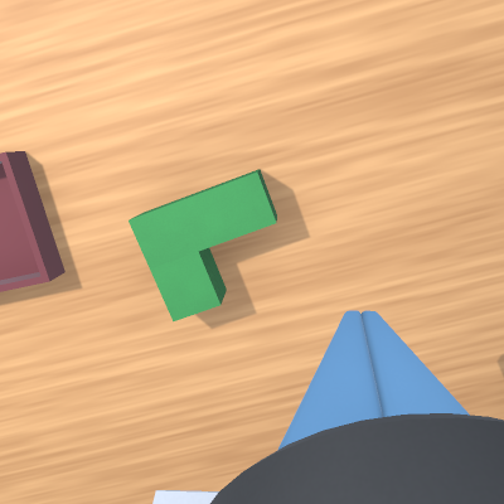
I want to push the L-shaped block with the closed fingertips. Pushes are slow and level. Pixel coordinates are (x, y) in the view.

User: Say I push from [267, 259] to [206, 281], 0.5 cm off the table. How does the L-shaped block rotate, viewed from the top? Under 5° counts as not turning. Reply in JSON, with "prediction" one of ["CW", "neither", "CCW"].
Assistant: {"prediction": "CW"}
